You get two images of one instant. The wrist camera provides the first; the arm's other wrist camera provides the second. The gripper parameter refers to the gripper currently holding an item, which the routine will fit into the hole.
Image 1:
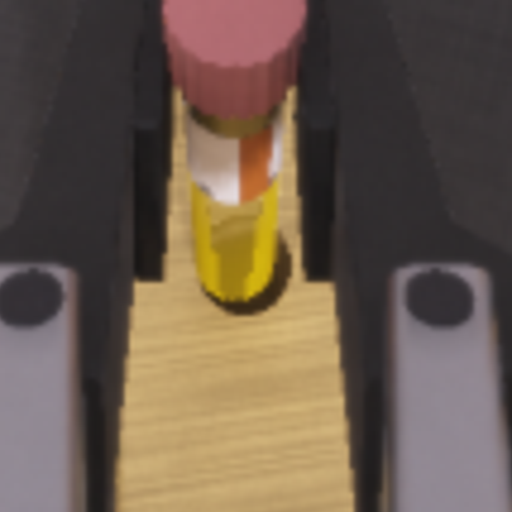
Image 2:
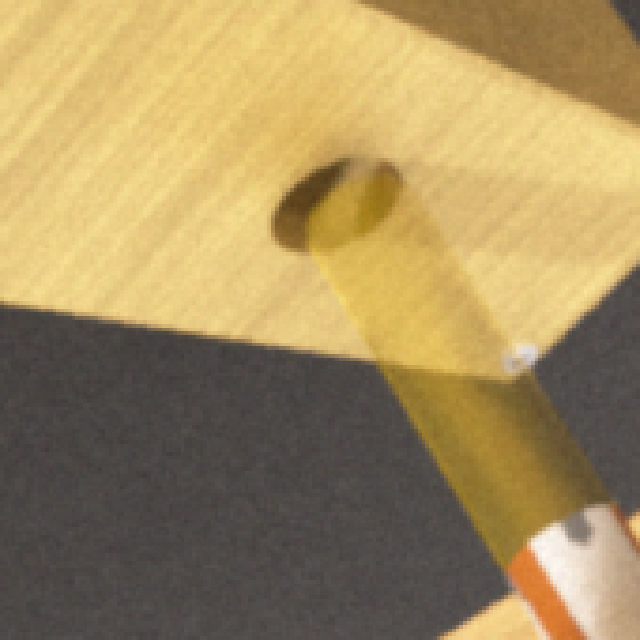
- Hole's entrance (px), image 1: (244, 264)
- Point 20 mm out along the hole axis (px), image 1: (245, 209)
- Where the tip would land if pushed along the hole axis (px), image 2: (348, 197)
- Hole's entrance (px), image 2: (337, 206)
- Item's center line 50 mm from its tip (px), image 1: (234, 97)
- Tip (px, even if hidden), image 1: (234, 259)
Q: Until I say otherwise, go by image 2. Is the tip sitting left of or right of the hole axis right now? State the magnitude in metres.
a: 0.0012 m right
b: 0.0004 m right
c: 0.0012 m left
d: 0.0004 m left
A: a
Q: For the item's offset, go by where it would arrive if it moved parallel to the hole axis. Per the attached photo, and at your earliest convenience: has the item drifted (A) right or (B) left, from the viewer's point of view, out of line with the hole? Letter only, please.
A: A
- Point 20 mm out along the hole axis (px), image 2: (449, 388)
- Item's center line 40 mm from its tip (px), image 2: (597, 597)
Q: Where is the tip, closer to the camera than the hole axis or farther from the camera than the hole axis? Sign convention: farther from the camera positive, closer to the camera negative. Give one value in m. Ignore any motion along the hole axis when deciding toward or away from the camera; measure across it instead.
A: -0.0004
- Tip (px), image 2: (357, 211)
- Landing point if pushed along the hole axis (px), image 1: (234, 263)
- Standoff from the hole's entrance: 0.0017 m
